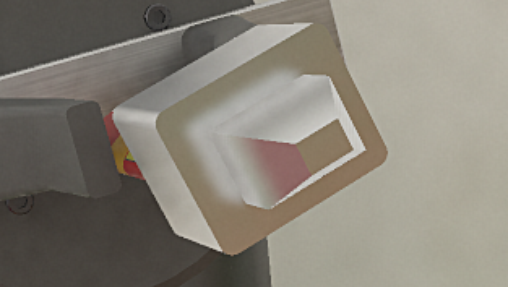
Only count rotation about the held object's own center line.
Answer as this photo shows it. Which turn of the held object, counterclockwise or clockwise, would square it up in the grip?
Clockwise

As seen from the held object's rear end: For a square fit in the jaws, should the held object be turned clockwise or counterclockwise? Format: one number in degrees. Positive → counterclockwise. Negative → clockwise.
14
